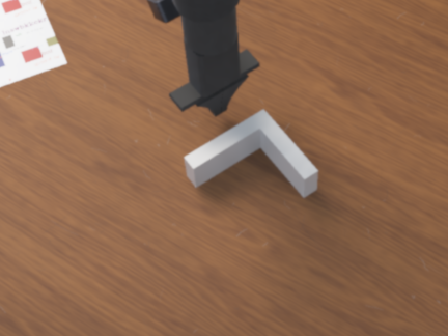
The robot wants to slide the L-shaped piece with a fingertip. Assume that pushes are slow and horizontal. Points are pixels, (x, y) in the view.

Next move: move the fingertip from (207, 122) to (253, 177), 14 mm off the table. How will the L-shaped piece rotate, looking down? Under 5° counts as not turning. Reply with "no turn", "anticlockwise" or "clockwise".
anticlockwise
